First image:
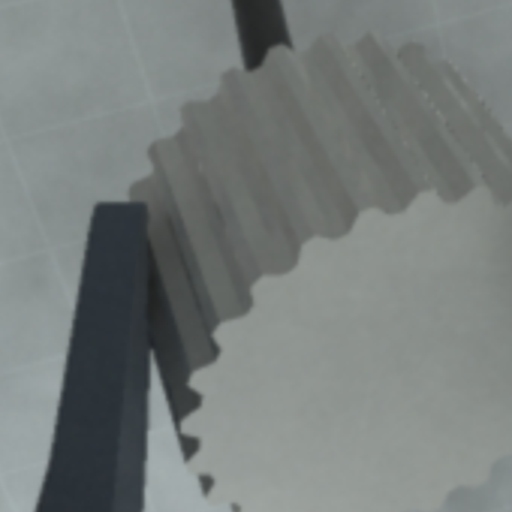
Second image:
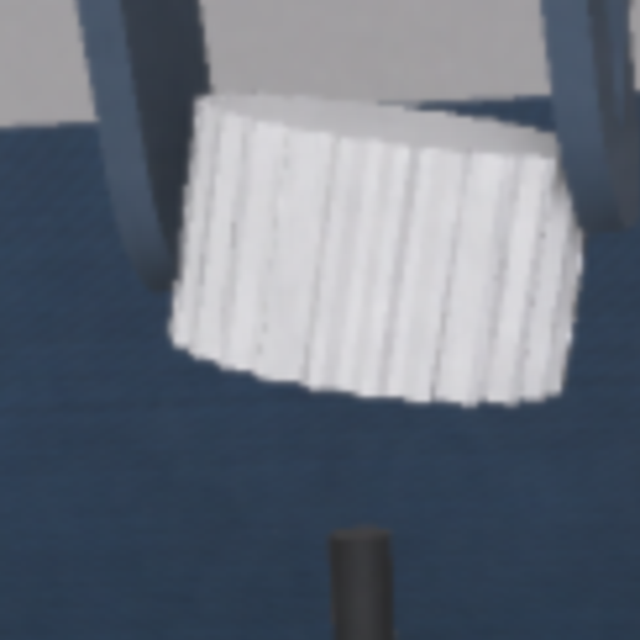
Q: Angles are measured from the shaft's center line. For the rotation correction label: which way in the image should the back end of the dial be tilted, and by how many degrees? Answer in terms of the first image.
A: Left, 10°

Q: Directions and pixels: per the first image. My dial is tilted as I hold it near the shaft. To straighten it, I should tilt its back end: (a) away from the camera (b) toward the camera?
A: b

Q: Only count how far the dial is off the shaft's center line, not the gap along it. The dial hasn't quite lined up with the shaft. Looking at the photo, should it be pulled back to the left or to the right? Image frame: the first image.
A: It should be pulled back to the left.

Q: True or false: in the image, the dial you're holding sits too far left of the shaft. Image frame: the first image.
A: False

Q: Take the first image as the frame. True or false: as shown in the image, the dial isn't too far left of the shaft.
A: True
